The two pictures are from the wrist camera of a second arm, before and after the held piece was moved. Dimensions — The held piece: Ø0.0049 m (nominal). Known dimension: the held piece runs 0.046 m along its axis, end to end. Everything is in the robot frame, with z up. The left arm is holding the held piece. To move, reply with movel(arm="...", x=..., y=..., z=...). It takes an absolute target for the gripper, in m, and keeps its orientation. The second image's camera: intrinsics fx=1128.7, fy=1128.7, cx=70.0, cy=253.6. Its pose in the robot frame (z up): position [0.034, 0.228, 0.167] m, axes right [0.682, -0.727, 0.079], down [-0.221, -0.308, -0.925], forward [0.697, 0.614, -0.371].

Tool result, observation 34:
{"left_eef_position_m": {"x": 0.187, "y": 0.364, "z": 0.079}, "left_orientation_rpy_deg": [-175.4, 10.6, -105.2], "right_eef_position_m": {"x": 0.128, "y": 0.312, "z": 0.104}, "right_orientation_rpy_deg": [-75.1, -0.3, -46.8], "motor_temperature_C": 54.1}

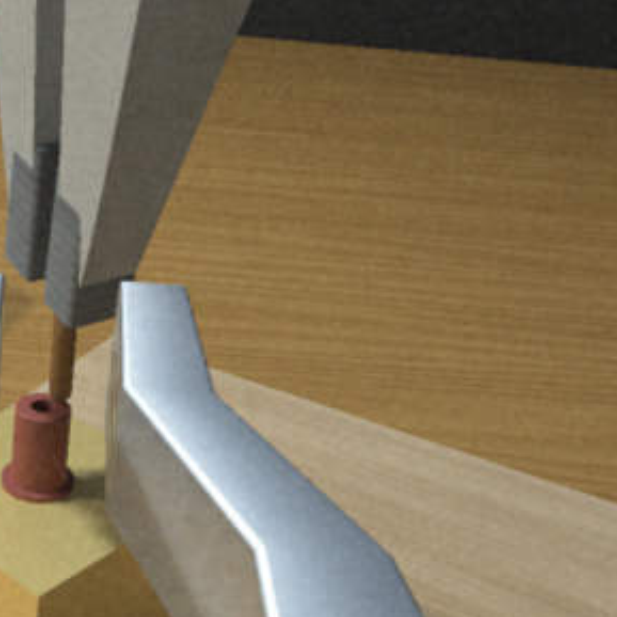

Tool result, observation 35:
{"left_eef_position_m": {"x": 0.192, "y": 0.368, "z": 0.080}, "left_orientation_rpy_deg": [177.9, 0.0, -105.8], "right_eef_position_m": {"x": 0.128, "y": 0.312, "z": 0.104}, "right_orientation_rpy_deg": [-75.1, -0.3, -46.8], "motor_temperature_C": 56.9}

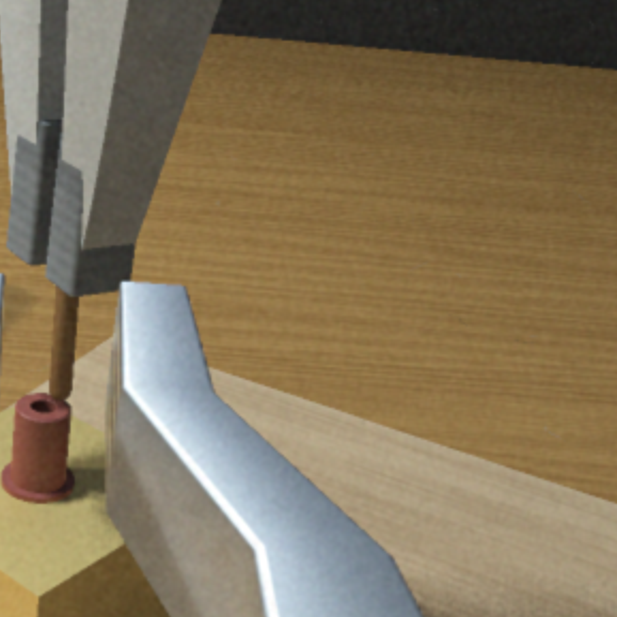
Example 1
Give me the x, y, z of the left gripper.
{"x": 0.192, "y": 0.368, "z": 0.080}
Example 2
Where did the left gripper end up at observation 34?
{"x": 0.187, "y": 0.364, "z": 0.079}
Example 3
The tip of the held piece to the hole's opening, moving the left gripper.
movel(arm="left", x=0.188, y=0.369, z=0.079)
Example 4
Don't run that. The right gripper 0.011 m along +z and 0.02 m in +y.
movel(arm="right", x=0.128, y=0.332, z=0.115)
